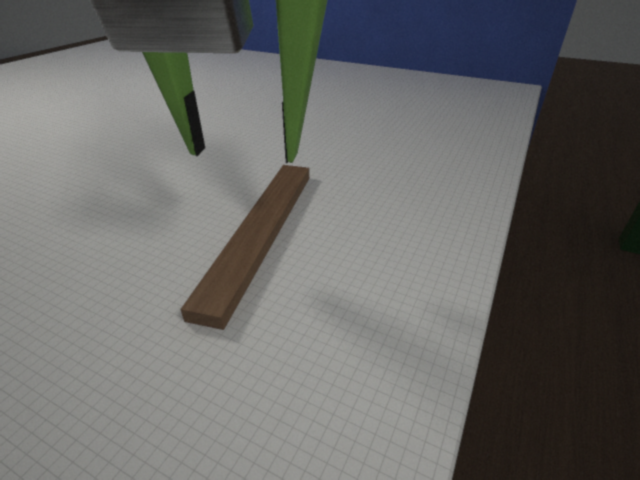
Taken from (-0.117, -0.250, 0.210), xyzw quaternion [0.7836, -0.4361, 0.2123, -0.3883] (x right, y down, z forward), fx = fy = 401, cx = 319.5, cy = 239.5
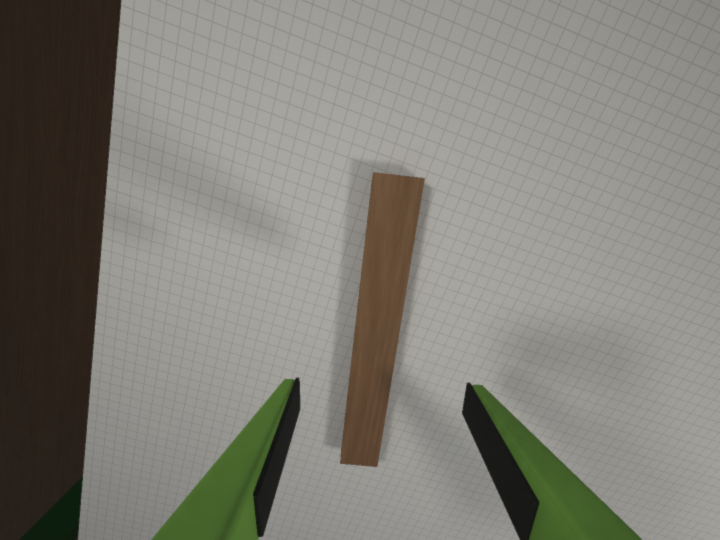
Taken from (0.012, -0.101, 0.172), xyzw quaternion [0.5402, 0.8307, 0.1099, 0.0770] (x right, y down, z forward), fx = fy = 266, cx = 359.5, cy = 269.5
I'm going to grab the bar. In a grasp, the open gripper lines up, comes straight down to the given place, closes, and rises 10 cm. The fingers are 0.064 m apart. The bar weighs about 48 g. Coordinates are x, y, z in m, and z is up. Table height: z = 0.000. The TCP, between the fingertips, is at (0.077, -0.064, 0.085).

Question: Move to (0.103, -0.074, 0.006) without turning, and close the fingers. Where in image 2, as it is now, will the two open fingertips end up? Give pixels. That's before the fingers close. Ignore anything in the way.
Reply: (299, 335) and (390, 338)

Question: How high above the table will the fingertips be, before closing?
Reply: 0.006 m

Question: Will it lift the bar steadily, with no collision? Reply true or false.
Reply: false
